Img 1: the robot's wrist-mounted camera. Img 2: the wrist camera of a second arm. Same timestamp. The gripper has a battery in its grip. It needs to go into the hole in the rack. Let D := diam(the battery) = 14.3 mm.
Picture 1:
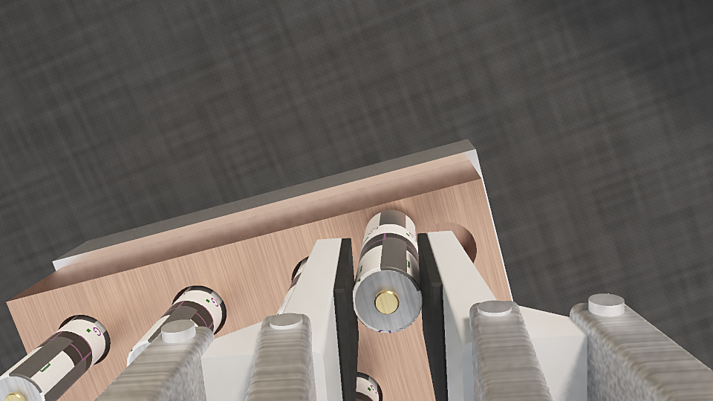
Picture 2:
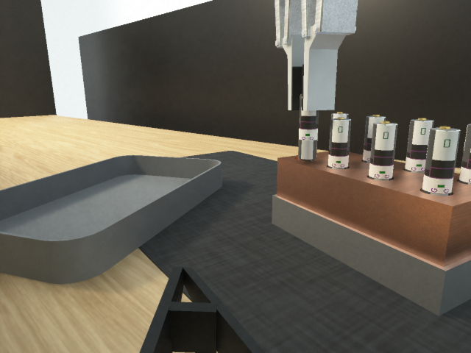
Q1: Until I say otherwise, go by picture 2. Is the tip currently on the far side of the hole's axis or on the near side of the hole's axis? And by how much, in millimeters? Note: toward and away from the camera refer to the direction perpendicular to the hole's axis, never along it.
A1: Near side, 16 mm
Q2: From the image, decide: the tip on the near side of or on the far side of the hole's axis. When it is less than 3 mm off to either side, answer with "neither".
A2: Near side
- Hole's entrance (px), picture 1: x=446, y=250
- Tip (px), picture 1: x=390, y=234
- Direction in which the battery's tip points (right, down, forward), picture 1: [0.07, -0.22, 0.97]
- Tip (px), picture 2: x=307, y=159
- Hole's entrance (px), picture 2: x=304, y=158
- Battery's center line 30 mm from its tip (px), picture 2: x=308, y=120
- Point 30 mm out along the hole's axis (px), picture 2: x=306, y=122
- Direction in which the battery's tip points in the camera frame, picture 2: [0.01, 0.97, 0.25]
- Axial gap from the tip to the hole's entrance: 3 mm
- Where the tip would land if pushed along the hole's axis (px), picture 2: x=307, y=162
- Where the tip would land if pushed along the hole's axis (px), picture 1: x=391, y=231
